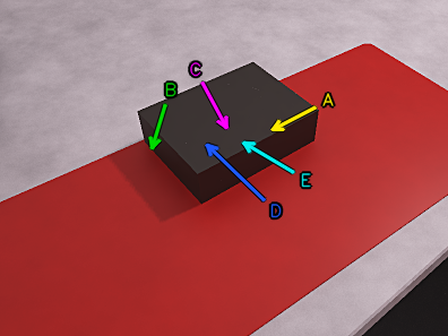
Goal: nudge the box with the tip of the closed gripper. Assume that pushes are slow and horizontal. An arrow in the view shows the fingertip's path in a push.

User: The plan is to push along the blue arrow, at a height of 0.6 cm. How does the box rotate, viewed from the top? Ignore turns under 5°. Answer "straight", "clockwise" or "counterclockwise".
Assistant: clockwise
